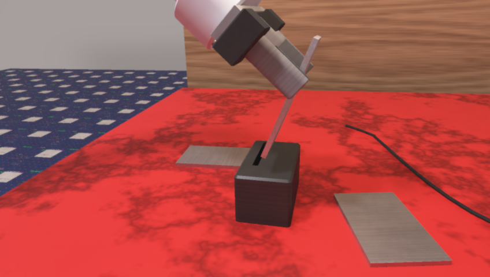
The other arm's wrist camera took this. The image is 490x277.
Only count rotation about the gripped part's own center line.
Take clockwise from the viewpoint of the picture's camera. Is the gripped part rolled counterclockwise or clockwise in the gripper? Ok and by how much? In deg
Clockwise, 1°
